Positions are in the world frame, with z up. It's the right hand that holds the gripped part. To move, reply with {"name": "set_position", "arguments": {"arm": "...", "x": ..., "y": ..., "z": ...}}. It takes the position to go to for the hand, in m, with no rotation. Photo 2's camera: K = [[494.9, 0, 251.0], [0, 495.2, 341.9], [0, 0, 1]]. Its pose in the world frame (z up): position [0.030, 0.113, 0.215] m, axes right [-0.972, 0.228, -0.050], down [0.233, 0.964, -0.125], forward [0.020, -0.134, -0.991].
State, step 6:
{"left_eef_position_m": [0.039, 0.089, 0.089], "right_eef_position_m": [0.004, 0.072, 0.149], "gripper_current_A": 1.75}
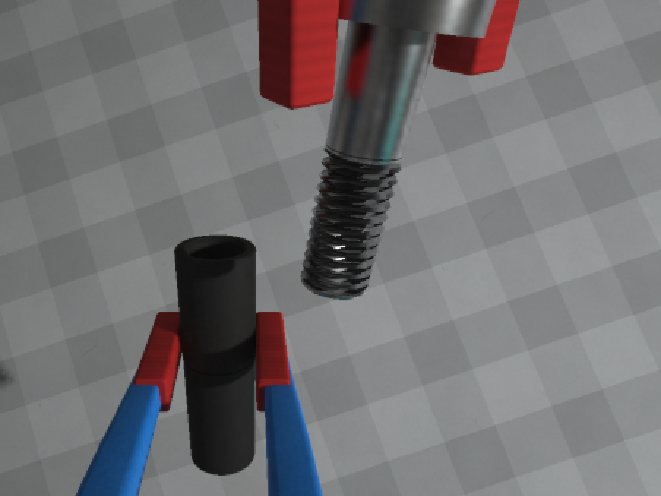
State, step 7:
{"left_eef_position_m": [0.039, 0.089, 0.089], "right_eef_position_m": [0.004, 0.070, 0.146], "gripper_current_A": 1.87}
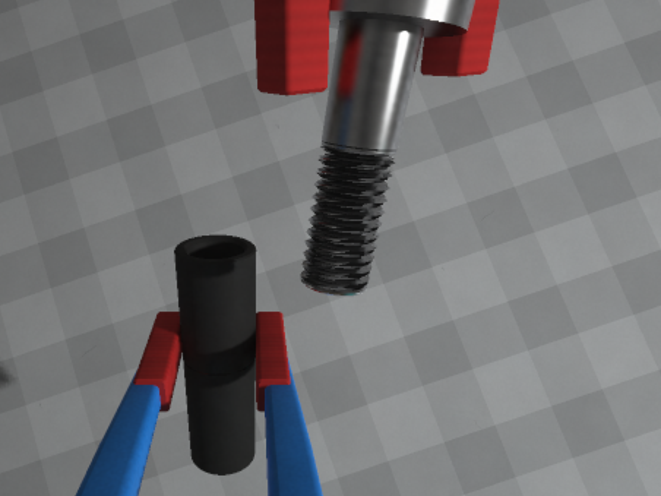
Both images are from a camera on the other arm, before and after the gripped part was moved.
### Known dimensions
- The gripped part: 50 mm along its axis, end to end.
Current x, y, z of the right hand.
[0.004, 0.070, 0.146]
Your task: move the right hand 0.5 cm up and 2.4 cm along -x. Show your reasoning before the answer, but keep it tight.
Now at [0.004, 0.070, 0.146]
Move by [-0.024, 0.000, 0.005]
x: 0.004 - 0.024 = -0.020
y: 0.070 + 0.000 = 0.070
z: 0.146 + 0.005 = 0.151
Final answer: {"name": "set_position", "arguments": {"arm": "right", "x": -0.020, "y": 0.070, "z": 0.151}}
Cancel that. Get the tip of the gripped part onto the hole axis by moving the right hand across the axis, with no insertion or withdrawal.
{"name": "set_position", "arguments": {"arm": "right", "x": 0.023, "y": 0.049, "z": 0.126}}
